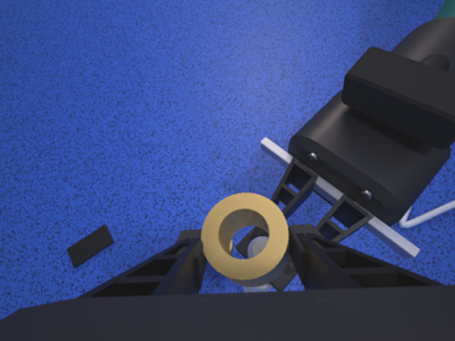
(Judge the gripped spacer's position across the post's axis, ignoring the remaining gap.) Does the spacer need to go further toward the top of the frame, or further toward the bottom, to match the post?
Further toward the top

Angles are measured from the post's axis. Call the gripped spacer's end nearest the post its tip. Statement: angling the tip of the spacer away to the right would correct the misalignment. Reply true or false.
false

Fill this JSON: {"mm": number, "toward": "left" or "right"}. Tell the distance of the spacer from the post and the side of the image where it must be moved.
{"mm": 5.6, "toward": "right"}

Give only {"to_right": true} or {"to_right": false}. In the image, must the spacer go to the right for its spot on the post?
{"to_right": true}

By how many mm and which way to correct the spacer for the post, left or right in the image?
5.6 mm right
